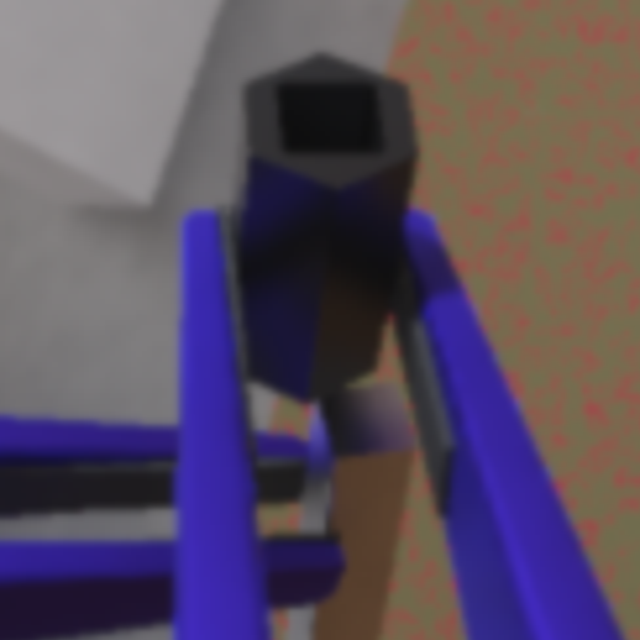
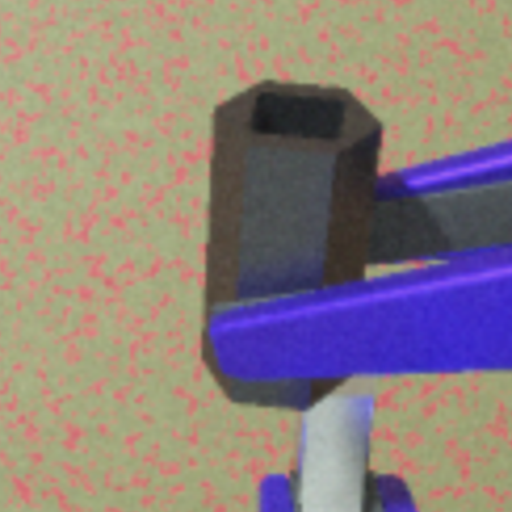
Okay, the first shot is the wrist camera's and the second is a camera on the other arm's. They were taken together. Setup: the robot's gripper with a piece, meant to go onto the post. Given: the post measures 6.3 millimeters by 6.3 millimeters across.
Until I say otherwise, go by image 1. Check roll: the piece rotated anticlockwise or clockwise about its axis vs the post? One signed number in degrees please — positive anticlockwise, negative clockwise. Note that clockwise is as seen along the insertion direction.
-9.0

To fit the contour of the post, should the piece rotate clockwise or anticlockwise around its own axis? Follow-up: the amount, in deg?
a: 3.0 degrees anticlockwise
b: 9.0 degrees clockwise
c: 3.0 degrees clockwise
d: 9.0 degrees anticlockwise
d

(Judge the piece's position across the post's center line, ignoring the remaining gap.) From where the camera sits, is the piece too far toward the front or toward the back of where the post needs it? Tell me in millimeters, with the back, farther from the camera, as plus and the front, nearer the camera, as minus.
+4.1 mm
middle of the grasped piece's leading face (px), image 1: (298, 340)
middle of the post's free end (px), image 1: (365, 419)
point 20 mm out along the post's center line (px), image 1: (393, 233)
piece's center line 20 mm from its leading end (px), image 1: (325, 151)
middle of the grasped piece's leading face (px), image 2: (275, 371)
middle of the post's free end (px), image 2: (337, 374)
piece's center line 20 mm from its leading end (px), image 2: (294, 153)
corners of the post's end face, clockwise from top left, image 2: (298, 352), (370, 352), (377, 396), (303, 396)
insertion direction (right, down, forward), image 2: [0.00, 0.75, 0.67]
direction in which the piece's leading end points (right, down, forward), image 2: [-0.03, 0.76, 0.65]
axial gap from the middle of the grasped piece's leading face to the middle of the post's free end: 3.2 mm
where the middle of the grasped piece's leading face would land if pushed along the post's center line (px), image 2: (274, 401)
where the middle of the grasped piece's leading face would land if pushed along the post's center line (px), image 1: (296, 367)

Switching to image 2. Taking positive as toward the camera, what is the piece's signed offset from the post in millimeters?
+4.5 mm

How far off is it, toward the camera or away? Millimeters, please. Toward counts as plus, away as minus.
+4.5 mm
